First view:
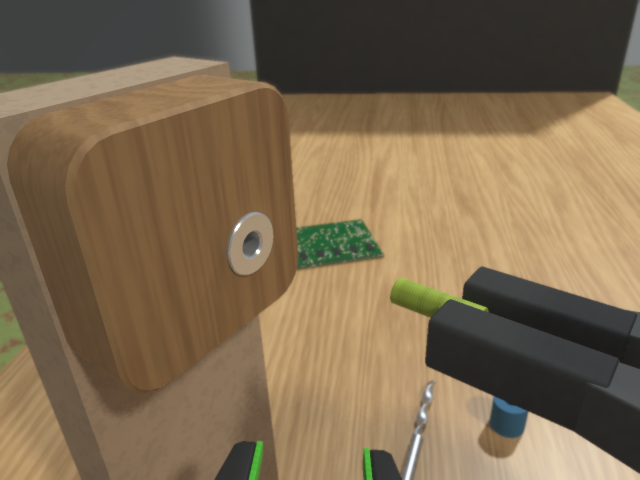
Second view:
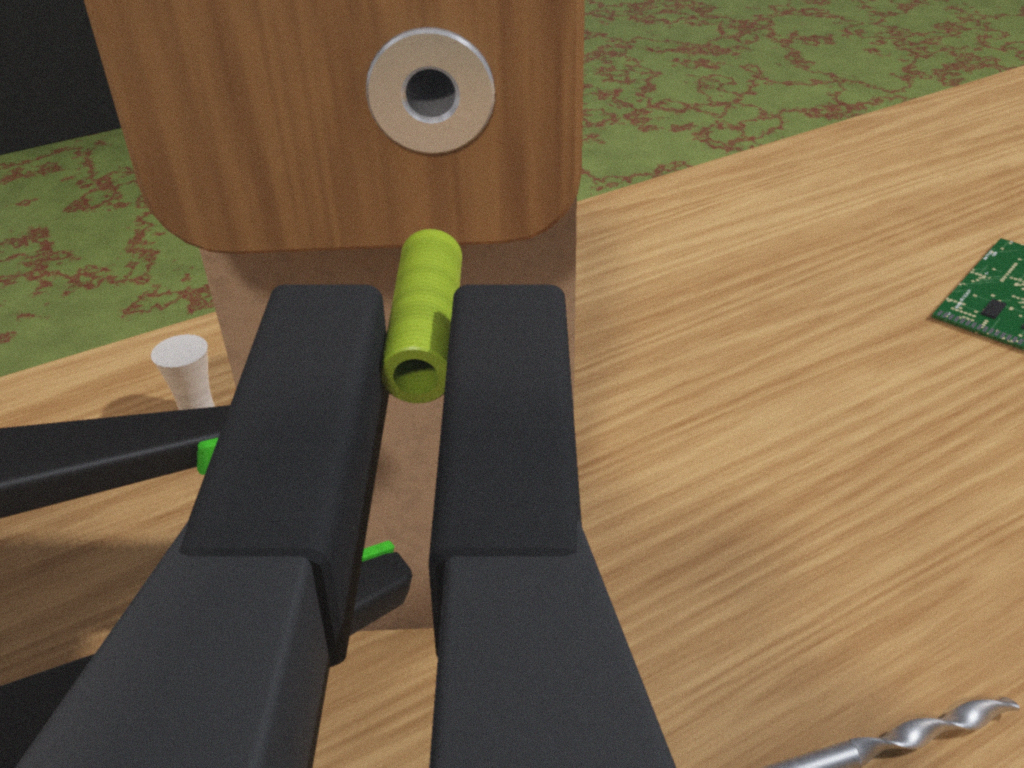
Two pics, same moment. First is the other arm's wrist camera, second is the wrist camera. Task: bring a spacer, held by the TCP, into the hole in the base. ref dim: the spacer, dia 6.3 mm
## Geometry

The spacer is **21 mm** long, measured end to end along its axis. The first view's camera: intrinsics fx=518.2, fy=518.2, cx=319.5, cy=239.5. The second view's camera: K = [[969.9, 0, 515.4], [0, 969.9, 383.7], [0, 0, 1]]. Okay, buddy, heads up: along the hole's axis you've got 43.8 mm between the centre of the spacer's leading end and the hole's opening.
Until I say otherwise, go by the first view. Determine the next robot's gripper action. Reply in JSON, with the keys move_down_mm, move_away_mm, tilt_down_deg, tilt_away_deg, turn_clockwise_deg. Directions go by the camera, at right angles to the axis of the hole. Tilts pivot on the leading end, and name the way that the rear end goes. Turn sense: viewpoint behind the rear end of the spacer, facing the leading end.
{"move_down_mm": 1.1, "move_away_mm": -1.3, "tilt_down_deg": -1, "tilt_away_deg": 2, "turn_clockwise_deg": 0}
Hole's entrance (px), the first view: (252, 244)
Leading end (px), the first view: (397, 290)
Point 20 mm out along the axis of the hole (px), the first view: (310, 265)
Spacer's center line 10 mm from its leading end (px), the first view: (436, 304)
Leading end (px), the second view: (431, 256)
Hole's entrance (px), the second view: (430, 95)
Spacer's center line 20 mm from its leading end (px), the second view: (416, 372)
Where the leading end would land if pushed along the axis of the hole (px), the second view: (442, 94)
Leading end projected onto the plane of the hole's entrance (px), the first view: (256, 241)
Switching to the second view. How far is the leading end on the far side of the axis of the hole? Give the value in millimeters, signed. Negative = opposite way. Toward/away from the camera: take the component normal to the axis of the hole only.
0
